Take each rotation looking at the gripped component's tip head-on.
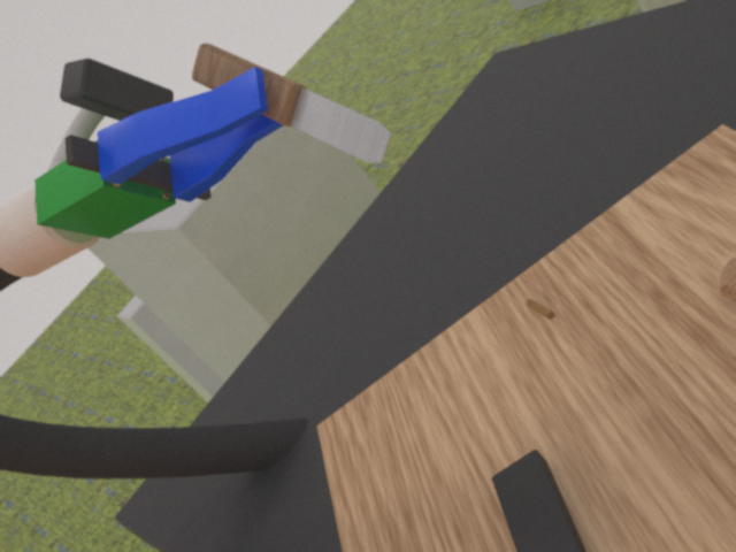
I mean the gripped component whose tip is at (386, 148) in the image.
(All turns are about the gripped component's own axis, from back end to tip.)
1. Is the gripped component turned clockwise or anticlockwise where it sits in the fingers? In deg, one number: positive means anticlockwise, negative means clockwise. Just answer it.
9
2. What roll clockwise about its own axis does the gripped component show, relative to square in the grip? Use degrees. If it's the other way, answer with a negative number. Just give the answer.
-9
